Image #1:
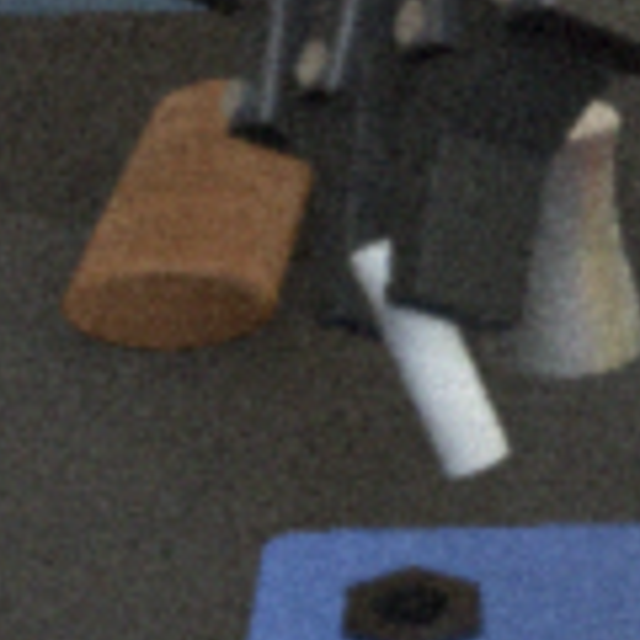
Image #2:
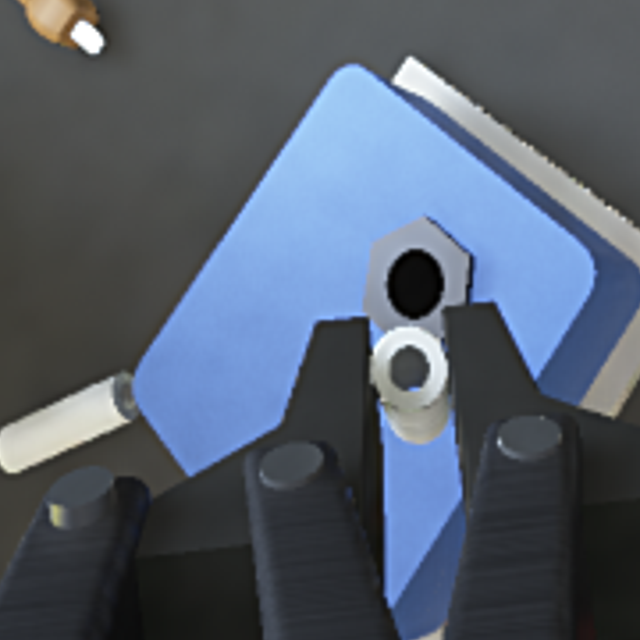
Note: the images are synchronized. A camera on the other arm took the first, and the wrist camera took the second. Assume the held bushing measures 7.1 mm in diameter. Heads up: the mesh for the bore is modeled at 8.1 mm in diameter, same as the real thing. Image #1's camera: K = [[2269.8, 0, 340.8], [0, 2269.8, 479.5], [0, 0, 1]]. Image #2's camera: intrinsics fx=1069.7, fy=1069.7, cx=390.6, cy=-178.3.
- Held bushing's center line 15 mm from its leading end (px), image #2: (413, 385)
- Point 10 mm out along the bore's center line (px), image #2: (375, 276)
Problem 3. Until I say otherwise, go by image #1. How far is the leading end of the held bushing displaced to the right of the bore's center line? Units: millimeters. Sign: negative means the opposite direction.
7.4
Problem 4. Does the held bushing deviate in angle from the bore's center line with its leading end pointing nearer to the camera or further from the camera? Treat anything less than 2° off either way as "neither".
Nearer
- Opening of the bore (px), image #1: (411, 605)
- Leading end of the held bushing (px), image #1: (477, 462)
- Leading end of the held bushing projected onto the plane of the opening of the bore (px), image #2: (455, 406)
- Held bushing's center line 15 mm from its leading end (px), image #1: (419, 331)
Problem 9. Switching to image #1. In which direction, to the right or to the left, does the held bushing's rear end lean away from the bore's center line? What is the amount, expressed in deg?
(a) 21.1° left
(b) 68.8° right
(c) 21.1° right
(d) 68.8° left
a
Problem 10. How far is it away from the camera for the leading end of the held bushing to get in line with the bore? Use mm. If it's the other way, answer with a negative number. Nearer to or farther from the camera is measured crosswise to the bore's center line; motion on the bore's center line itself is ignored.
-12.2
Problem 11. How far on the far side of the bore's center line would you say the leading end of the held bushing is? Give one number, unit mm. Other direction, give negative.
12.2
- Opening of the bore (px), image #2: (415, 283)
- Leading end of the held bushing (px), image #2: (418, 406)
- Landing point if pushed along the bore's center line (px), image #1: (480, 541)
